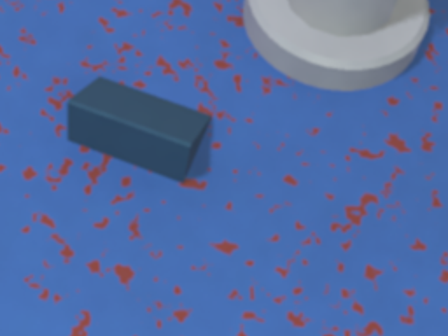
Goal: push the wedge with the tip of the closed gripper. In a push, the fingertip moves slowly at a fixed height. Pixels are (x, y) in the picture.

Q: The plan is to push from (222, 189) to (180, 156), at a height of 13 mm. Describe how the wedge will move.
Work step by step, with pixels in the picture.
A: In the picture, it goes mostly left.
The center of mass is at (136, 125).
The push's line passes through the center of mass.
Pushing left, through the center of mass, slides it with almost no turn.
Answer: It slides along with almost no turn.
